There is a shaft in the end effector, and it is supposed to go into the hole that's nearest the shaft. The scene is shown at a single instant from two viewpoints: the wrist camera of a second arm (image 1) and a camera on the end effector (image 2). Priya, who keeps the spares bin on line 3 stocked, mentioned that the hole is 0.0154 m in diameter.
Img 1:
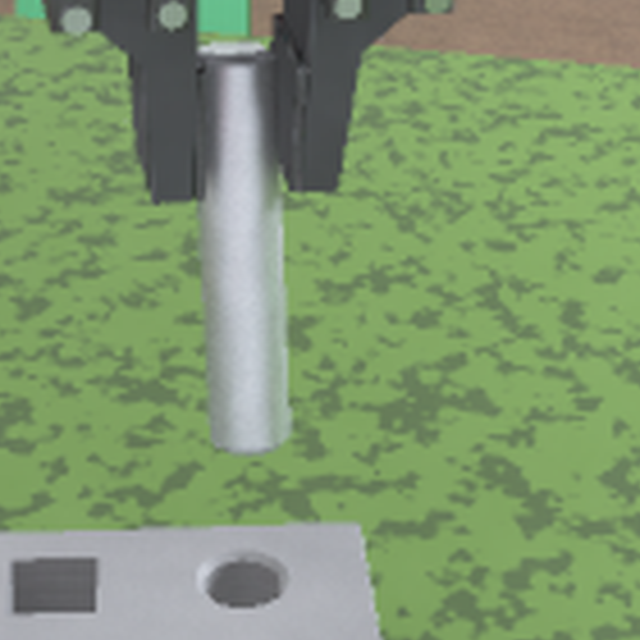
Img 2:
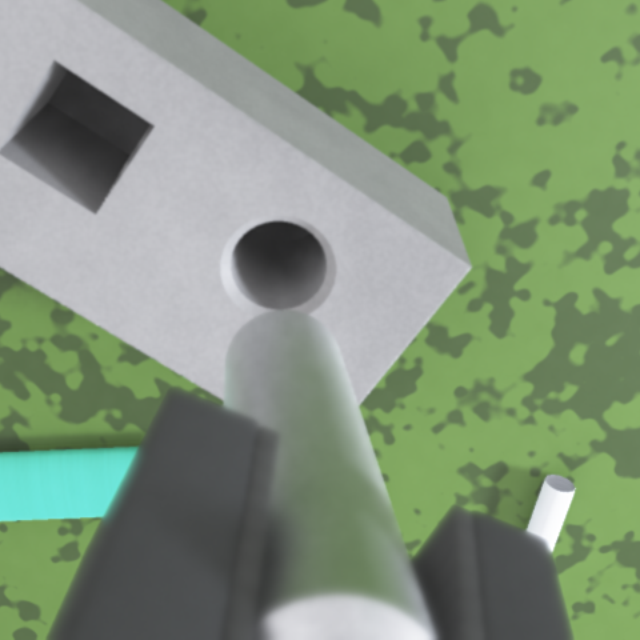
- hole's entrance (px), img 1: [242, 578]
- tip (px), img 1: [250, 443]
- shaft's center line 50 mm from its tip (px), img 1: [238, 184]
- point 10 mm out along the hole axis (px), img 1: [242, 537]
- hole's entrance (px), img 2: [278, 269]
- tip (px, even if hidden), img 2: [282, 361]
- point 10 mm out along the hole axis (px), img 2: [276, 295]
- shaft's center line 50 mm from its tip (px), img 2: [308, 539]
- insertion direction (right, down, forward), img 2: [-0.02, -0.37, 0.93]
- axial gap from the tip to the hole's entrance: 31.1 mm
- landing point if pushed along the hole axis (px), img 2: [288, 270]
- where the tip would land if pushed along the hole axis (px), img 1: [249, 576]
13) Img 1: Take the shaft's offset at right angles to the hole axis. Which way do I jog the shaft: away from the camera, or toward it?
toward
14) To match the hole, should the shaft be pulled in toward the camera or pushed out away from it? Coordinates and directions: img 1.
Pulled in
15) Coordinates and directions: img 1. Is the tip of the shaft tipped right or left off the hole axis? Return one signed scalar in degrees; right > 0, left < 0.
2.7
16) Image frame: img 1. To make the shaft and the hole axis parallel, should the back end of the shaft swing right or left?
right
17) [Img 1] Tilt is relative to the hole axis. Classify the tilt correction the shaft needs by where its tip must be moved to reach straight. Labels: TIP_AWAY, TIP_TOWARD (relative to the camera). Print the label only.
TIP_AWAY
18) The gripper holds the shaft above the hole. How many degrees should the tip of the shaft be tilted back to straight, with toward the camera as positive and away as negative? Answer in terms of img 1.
-10.6°
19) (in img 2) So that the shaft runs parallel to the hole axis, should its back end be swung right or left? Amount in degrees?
left, 3.5 degrees
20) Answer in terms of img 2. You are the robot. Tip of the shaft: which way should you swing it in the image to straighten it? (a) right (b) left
a
